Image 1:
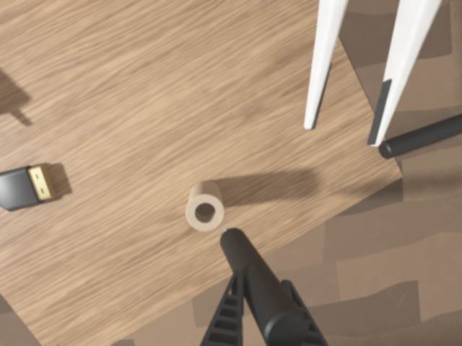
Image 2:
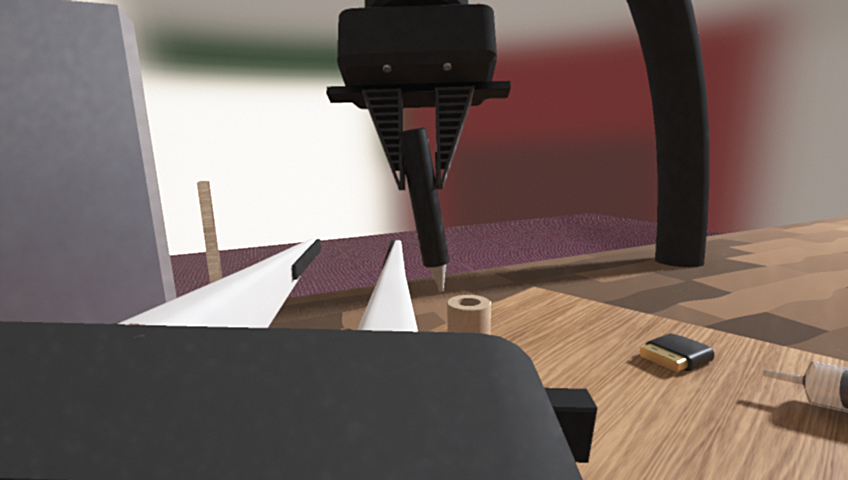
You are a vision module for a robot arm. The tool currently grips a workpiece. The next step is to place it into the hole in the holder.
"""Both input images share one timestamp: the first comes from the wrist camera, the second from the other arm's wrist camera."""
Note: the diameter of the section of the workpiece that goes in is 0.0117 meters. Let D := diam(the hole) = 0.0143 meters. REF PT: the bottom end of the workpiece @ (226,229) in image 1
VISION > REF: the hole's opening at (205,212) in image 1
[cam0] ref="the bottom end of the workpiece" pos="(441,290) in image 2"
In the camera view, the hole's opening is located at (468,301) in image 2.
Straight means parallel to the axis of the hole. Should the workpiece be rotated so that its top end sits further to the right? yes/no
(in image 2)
yes
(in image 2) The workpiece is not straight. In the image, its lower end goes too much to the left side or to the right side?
right
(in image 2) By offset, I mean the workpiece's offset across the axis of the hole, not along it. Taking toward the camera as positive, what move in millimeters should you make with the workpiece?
5.4 mm
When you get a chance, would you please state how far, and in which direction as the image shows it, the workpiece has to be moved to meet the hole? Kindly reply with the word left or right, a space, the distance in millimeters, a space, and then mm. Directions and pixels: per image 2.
right 16.3 mm
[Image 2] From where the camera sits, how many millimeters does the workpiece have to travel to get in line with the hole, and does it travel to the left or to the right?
16.3 mm, to the right
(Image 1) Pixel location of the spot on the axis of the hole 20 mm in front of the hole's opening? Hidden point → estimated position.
(205,222)
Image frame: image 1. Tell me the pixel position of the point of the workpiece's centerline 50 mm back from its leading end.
(248,266)
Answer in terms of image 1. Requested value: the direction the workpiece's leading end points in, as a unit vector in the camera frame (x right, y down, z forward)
[-0.23, -0.18, 0.96]
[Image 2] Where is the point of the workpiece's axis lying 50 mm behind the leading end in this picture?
(426,210)
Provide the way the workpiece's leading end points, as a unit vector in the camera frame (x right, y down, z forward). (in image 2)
[0.18, 0.96, 0.19]
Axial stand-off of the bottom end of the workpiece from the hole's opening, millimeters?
5.1 mm
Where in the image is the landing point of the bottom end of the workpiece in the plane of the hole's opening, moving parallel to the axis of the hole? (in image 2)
(441,298)
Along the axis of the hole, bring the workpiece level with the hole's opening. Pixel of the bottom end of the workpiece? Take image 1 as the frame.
(225,226)
